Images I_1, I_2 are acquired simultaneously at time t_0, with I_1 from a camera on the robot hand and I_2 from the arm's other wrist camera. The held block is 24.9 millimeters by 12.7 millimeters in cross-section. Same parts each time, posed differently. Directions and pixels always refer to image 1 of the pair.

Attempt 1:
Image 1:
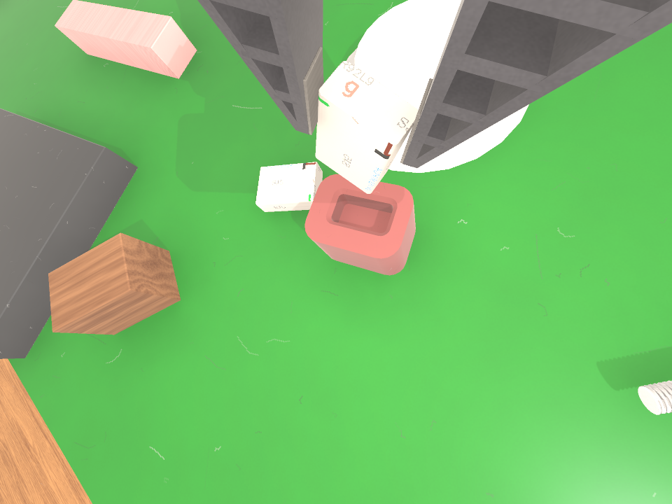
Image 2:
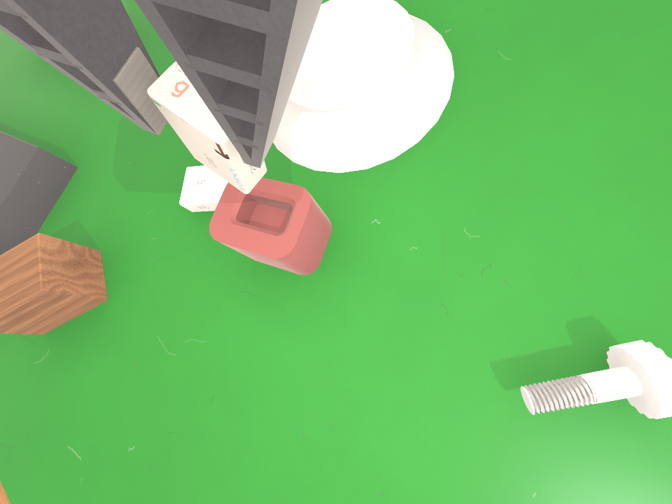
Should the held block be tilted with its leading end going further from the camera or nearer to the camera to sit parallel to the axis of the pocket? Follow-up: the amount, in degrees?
Nearer, 13°
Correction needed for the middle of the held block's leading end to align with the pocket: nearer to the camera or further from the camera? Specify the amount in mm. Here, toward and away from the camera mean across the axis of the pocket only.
Nearer, 5.3 mm
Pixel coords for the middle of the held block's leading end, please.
(351, 163)
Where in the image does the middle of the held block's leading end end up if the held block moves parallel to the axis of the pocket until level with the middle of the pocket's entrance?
(365, 197)

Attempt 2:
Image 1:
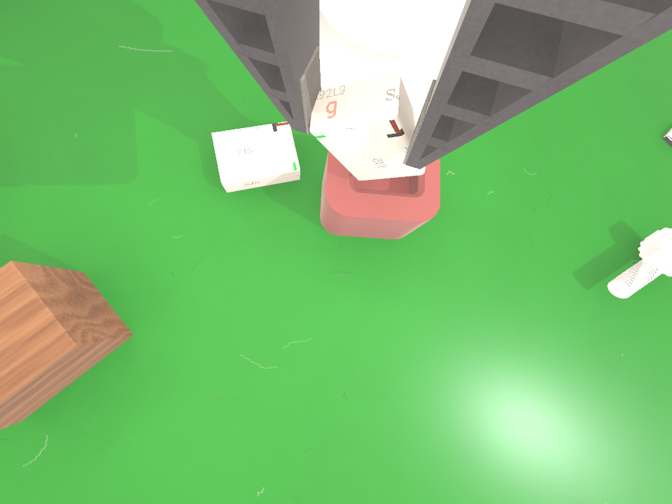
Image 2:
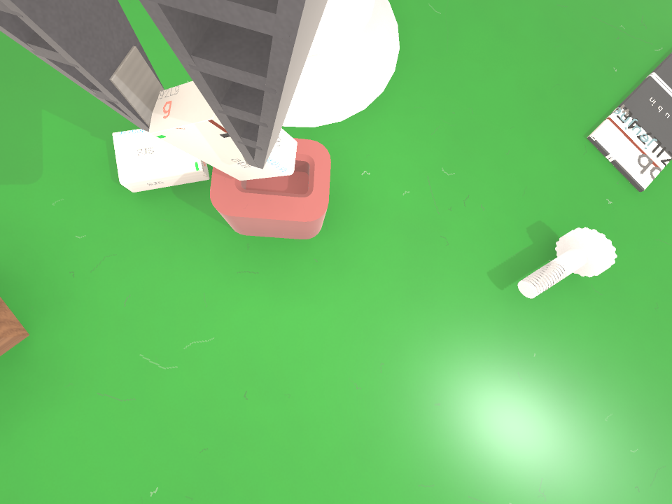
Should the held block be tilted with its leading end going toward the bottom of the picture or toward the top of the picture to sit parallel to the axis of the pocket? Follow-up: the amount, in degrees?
Up, 1°
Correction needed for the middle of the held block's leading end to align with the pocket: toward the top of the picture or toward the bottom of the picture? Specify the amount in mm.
Up, 0.7 mm
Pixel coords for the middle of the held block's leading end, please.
(390, 161)
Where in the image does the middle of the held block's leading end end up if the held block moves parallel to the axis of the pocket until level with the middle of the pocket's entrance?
(382, 174)

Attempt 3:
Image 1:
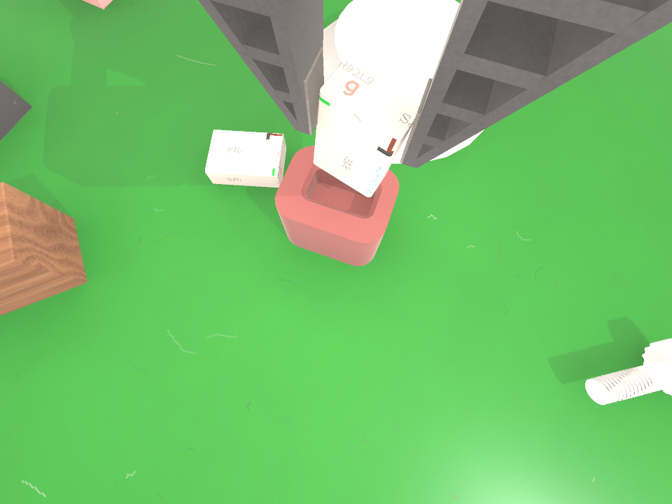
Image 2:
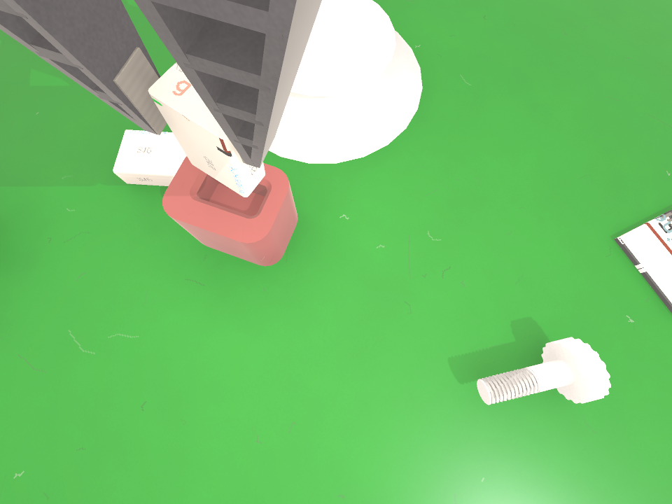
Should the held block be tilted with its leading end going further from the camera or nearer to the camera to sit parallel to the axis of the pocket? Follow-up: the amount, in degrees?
Nearer, 2°
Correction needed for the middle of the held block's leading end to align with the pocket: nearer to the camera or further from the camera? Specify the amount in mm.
Nearer, 2.6 mm
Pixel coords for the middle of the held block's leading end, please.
(349, 168)
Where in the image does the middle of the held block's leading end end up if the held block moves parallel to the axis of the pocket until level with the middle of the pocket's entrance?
(348, 184)

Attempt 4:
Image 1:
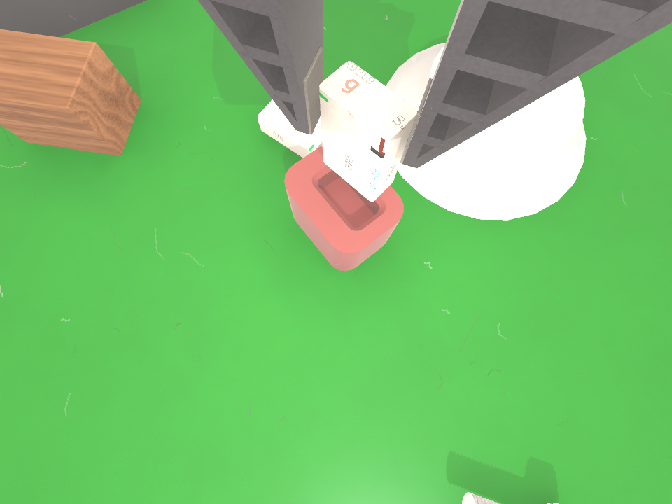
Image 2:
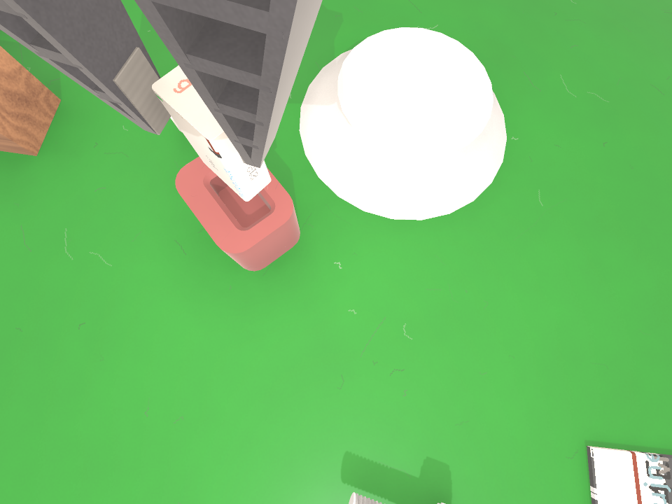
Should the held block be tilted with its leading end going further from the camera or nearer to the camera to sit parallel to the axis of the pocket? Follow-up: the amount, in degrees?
Further, 2°
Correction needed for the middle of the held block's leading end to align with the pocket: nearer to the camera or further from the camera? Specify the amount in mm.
Nearer, 3.3 mm
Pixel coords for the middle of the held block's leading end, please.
(358, 170)
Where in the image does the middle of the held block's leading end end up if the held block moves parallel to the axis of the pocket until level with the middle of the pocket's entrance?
(354, 187)
